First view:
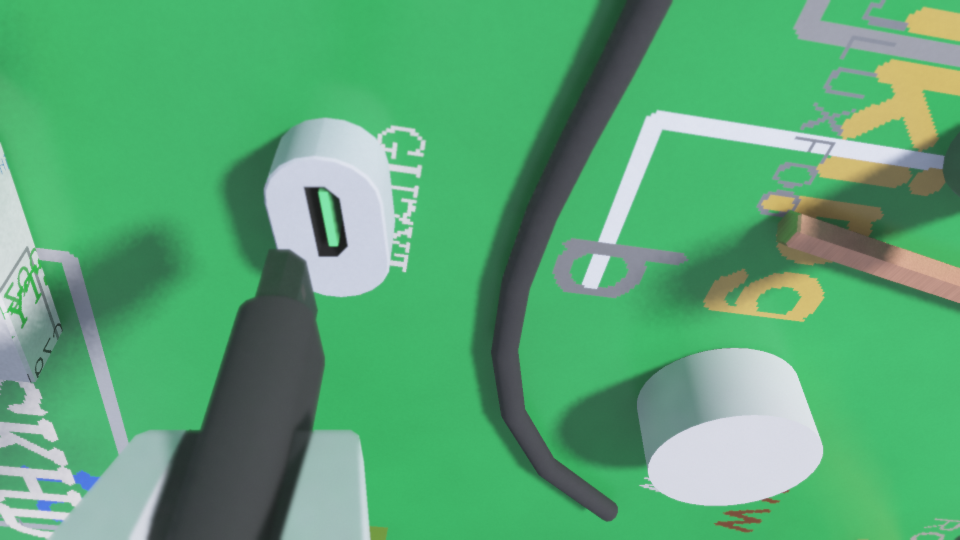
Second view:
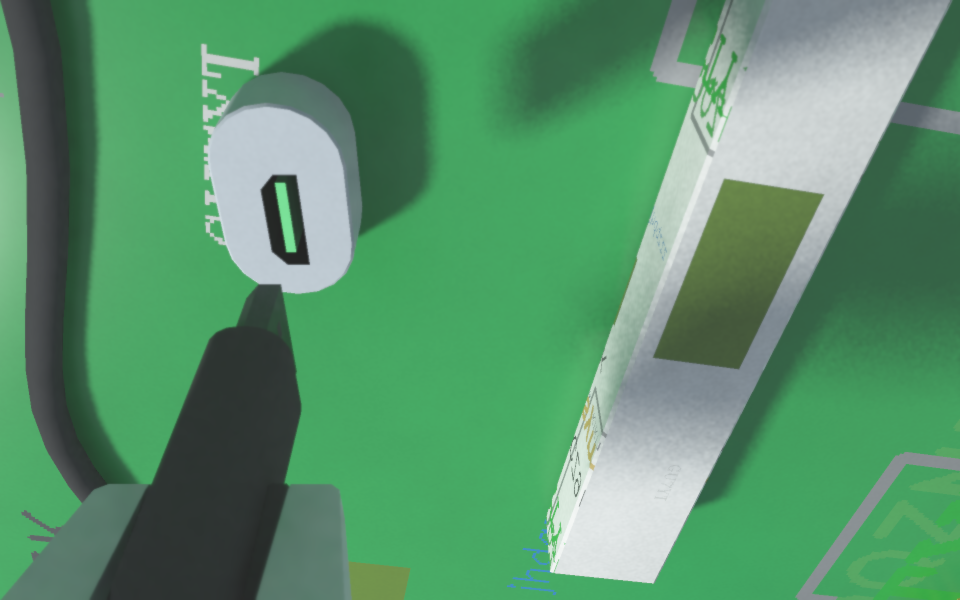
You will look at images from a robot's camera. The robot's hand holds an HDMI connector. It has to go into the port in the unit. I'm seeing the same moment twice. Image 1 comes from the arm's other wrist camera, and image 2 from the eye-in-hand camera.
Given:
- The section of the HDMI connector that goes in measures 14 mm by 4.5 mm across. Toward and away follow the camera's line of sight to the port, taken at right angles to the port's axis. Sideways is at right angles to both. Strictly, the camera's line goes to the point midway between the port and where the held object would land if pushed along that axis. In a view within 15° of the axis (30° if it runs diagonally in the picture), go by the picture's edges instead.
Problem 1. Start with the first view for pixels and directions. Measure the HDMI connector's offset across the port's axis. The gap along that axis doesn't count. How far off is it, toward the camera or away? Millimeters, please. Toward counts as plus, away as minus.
+3.9 mm
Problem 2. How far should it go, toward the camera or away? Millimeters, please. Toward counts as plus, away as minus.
-3.9 mm
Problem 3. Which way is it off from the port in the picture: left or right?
Left
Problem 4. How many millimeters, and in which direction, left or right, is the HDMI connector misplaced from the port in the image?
2.3 mm, left
